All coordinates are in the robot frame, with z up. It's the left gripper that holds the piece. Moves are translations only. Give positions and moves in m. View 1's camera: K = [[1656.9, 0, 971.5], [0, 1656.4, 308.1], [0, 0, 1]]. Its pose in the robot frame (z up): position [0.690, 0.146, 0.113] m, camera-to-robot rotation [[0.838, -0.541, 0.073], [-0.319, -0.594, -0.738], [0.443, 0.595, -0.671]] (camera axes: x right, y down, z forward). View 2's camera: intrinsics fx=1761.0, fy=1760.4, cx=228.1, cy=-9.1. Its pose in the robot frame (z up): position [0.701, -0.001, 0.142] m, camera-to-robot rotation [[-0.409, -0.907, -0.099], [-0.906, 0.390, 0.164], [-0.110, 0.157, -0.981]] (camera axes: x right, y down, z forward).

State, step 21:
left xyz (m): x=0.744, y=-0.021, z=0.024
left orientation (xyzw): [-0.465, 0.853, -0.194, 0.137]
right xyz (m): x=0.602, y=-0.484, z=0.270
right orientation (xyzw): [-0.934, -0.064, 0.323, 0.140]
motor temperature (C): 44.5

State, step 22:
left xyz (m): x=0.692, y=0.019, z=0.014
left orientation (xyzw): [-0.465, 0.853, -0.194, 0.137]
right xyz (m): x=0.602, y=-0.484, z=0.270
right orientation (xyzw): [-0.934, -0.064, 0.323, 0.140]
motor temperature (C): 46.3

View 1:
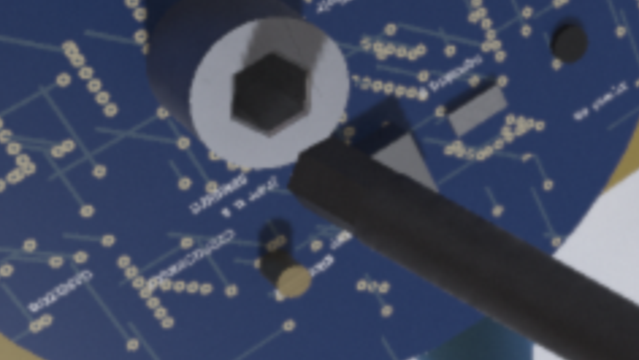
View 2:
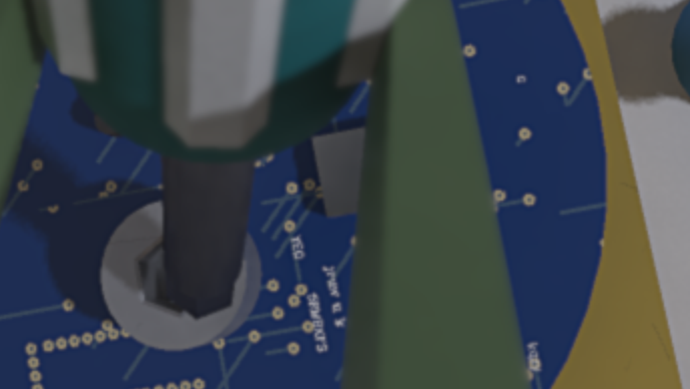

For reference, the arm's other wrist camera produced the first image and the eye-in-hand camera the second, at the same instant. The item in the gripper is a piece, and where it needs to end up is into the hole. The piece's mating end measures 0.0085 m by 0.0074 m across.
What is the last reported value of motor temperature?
46.3 C
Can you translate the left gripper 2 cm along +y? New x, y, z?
x=0.692, y=0.039, z=0.014
